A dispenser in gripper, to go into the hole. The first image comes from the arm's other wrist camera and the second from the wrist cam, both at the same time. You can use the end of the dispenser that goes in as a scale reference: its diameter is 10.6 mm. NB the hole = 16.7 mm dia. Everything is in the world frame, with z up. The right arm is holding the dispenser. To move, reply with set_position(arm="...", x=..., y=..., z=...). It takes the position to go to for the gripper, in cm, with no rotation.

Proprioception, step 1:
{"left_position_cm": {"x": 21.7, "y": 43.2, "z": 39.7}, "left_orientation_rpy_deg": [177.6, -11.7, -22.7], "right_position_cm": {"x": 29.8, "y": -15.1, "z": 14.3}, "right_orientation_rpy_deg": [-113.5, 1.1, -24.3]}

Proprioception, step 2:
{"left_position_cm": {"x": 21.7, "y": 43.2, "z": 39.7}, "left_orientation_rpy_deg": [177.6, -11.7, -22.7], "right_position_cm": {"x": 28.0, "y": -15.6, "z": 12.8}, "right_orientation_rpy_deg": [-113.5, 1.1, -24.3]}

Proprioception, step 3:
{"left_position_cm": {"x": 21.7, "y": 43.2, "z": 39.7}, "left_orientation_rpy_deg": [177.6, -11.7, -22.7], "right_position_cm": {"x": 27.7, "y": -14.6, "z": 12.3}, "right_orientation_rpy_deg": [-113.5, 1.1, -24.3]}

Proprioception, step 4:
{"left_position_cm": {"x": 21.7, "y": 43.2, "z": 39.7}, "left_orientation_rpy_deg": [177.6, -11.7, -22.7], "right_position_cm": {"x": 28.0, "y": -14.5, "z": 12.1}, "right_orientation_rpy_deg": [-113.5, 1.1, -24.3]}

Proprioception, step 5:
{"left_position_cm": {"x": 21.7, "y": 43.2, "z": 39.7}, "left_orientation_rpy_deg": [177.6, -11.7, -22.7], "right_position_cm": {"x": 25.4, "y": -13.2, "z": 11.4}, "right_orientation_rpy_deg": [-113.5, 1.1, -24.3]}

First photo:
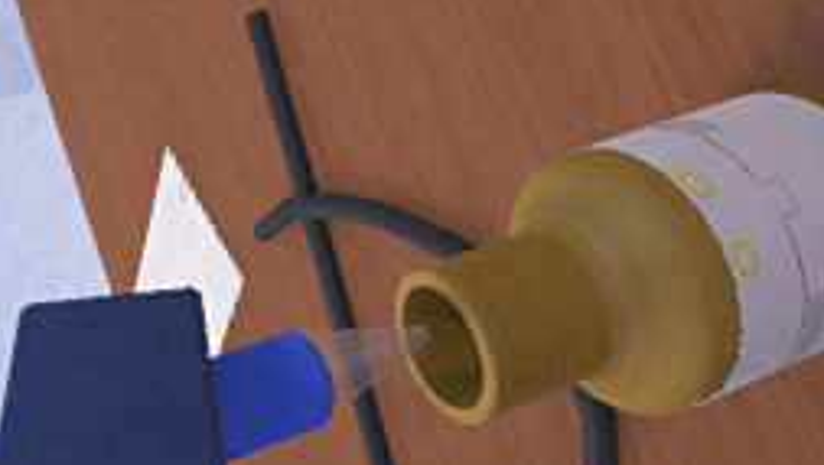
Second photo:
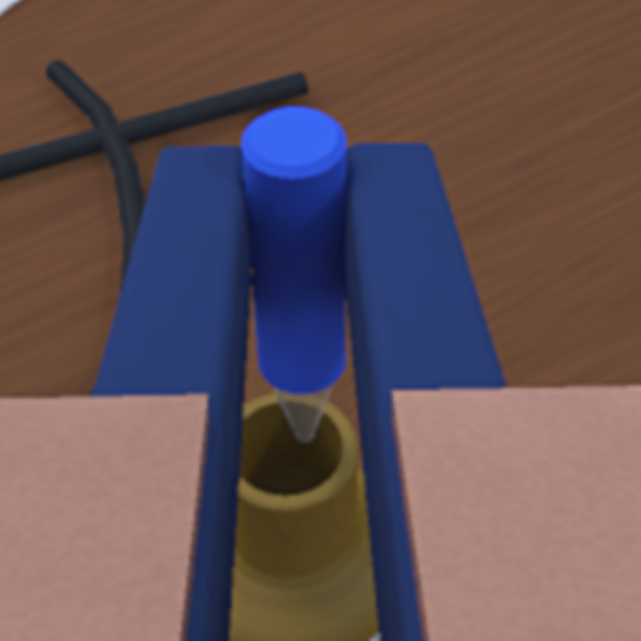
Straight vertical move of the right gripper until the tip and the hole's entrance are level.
set_position(arm="right", x=25.4, y=-13.2, z=11.2)
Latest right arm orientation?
[-113.5, 1.1, -24.3]
